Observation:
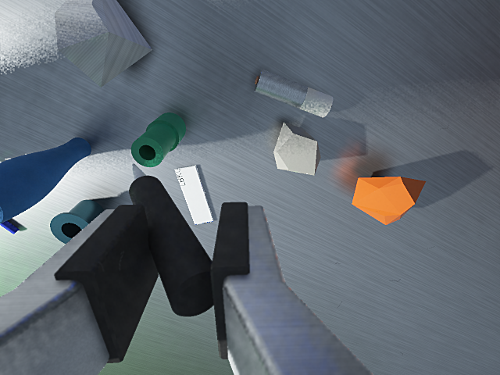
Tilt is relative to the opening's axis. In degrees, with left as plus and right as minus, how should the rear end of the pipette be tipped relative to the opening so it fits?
+30°

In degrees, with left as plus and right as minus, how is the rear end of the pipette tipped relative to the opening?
-30°

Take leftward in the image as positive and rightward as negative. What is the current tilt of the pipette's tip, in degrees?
30°
